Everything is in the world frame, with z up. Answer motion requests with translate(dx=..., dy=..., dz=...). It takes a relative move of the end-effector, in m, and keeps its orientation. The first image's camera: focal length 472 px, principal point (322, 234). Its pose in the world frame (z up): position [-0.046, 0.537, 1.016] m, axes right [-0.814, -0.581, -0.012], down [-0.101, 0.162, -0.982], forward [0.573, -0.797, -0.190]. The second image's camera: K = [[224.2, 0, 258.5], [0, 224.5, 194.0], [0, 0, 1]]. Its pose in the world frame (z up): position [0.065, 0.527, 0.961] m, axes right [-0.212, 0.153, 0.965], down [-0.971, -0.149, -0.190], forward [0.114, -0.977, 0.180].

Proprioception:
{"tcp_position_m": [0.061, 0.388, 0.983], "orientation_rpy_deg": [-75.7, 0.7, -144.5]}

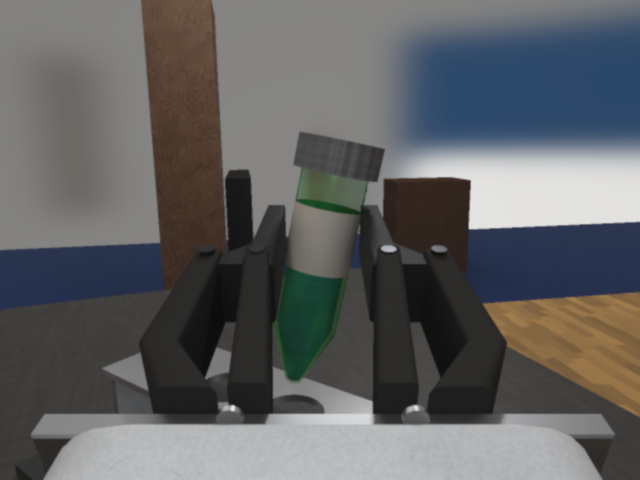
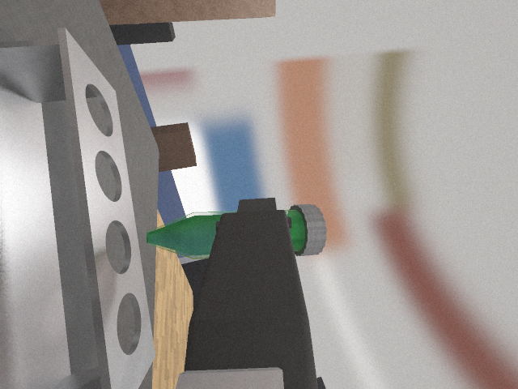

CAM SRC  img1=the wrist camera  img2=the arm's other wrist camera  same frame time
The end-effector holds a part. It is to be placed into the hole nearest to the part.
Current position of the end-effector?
[0.061, 0.388, 0.983]

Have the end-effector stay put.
translate(dx=0.000, dy=0.000, dz=0.000)
